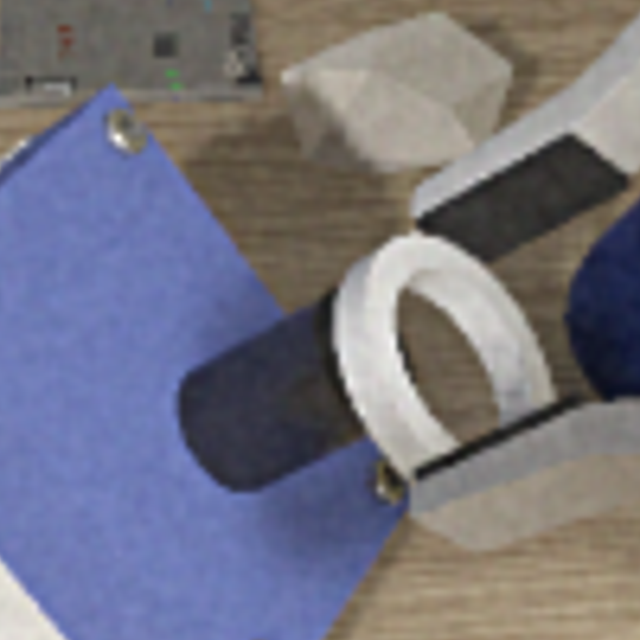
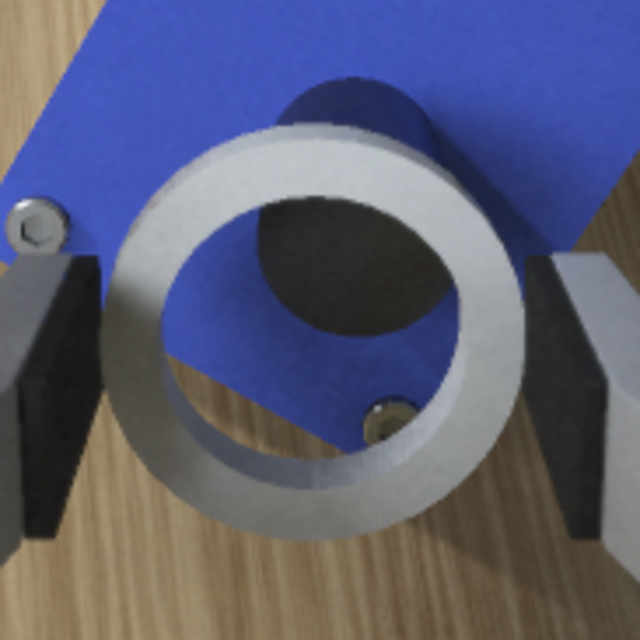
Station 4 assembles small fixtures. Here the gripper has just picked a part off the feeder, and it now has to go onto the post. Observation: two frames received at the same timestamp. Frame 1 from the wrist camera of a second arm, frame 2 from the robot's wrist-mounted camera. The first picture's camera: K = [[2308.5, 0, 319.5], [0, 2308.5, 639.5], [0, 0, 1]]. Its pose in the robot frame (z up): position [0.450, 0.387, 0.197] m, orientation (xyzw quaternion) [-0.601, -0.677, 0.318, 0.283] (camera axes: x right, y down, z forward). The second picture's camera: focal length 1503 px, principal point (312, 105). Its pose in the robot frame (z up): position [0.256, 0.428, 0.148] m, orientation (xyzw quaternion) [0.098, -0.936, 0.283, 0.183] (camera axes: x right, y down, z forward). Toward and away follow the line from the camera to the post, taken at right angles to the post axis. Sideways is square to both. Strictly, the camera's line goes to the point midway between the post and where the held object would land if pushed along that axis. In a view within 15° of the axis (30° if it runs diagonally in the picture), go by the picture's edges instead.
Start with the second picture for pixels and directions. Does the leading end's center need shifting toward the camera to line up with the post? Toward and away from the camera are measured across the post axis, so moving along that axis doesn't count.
Yes
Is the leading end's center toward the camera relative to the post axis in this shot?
No
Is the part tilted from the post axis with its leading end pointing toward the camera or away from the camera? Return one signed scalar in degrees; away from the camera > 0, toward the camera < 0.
1
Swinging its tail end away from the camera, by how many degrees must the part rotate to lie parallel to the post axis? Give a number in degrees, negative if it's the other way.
1
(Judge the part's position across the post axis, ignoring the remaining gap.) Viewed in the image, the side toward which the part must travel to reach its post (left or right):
Right
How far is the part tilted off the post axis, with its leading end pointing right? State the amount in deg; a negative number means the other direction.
-2
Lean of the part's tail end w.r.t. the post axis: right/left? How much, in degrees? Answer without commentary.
2° right
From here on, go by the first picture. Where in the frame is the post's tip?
(365, 356)
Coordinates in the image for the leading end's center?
(431, 381)
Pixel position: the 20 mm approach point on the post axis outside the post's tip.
(489, 291)
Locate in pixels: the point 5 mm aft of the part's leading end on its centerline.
(462, 364)
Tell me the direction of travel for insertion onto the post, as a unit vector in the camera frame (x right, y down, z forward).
[-0.71, 0.30, 0.64]
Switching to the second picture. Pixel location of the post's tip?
(360, 240)
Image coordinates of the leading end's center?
(311, 321)
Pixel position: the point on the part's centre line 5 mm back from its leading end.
(313, 344)
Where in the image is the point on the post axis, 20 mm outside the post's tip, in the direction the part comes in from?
(369, 328)
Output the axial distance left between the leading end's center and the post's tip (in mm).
6.6
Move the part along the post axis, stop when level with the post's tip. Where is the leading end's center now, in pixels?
(311, 293)
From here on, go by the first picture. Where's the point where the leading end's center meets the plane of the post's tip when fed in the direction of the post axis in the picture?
(391, 401)
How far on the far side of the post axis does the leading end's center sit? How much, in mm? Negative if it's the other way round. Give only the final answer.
0.7
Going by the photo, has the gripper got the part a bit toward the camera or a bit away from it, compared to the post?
A bit away from the camera, 0.7 mm.
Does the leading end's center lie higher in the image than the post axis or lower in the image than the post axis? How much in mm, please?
6.3 mm lower
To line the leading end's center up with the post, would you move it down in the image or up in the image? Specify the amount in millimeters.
6.3 mm up
